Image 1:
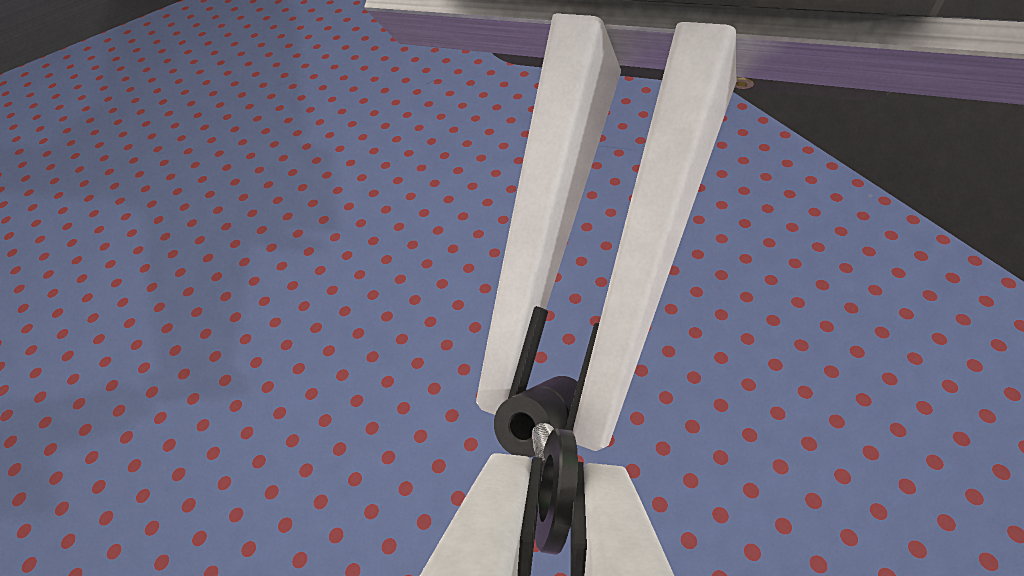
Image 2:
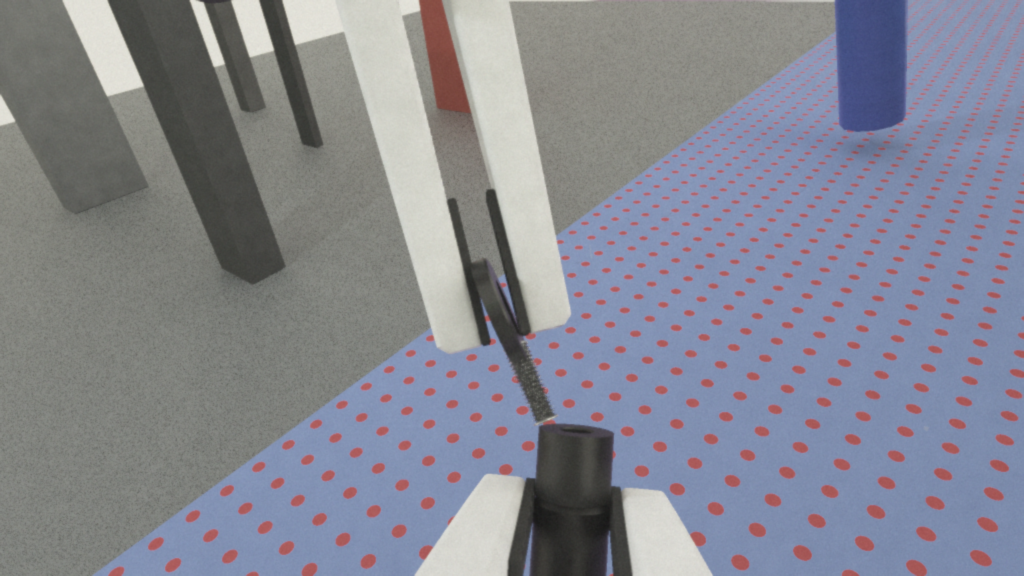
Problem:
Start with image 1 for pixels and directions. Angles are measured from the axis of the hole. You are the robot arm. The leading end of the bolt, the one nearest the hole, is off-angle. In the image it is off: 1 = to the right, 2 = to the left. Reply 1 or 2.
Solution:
2
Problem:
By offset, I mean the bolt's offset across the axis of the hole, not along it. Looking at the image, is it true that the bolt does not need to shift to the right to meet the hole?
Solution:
Yes
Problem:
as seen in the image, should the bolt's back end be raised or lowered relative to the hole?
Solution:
it should be raised.
